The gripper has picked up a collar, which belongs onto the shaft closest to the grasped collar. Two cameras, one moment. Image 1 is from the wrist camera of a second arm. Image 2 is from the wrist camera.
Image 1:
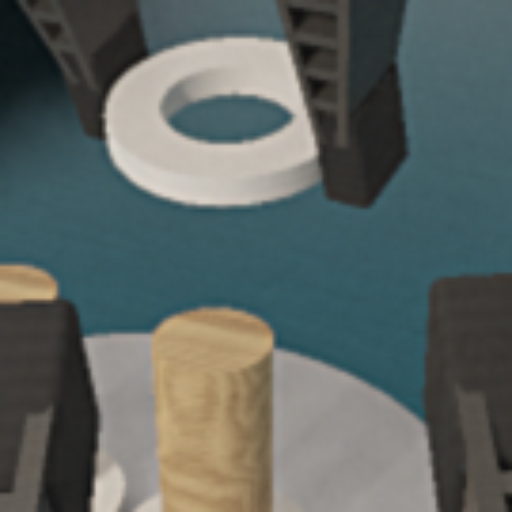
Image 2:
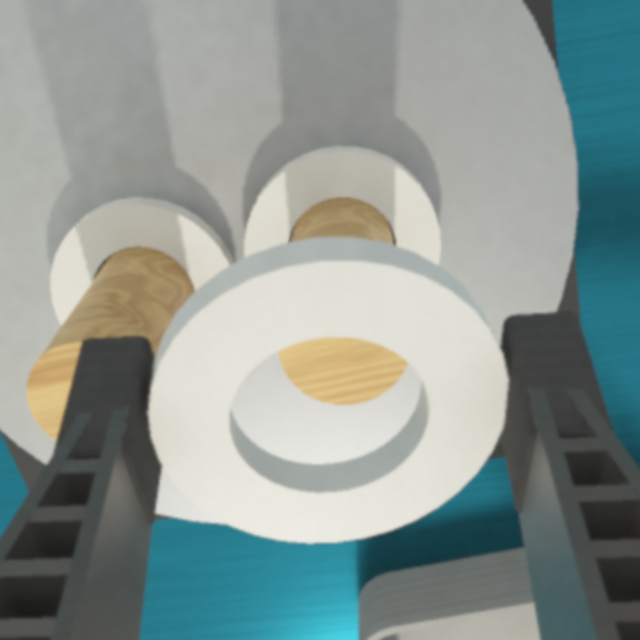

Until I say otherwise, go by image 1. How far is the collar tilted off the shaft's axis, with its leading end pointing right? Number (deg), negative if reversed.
1
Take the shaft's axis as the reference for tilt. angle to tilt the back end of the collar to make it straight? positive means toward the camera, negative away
-11°
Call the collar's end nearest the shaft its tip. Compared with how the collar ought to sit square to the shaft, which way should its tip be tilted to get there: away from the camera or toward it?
Toward it
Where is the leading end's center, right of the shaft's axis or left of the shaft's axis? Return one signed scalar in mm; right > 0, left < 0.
5
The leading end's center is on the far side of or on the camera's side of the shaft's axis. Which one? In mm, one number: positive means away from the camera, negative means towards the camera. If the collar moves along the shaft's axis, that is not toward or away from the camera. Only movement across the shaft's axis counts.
11
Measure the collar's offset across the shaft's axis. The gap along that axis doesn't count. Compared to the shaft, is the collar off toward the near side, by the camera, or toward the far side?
Toward the far side, 11 mm.
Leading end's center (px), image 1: (231, 131)
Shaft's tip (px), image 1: (212, 339)
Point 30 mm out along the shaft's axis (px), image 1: (208, 202)
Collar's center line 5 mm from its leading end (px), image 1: (230, 109)
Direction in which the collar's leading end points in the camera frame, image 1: [0.06, 0.68, 0.73]
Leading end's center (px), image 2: (325, 392)
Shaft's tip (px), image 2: (344, 346)
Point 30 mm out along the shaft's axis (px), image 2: (346, 429)
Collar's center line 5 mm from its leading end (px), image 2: (328, 415)
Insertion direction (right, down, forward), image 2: [0.05, -0.50, 0.86]
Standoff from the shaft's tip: 39 mm
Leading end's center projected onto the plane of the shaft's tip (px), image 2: (327, 288)
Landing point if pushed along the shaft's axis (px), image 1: (234, 311)
